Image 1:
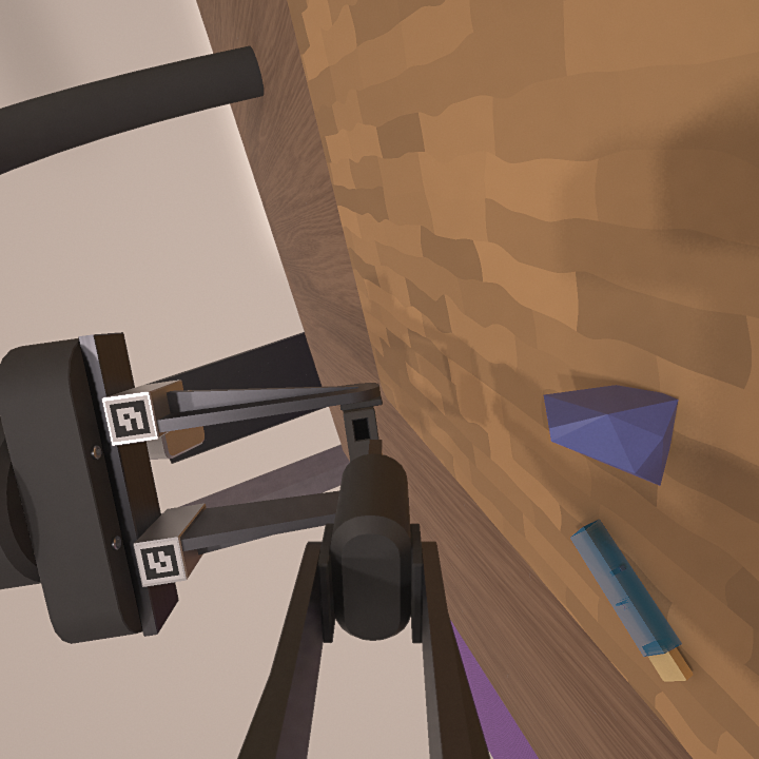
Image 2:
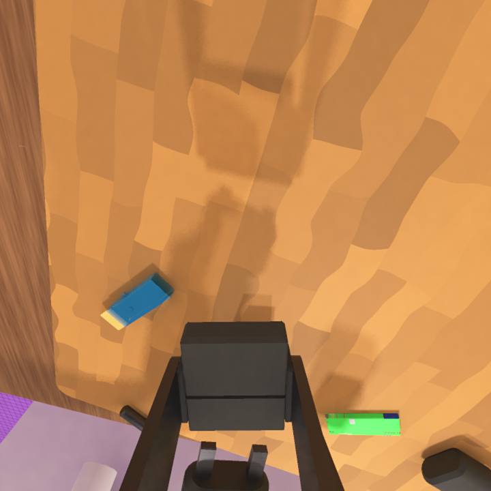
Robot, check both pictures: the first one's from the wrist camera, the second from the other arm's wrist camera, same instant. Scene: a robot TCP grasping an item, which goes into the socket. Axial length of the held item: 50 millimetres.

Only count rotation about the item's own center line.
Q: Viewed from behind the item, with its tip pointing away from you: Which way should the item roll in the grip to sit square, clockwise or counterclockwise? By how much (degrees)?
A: 0.0°
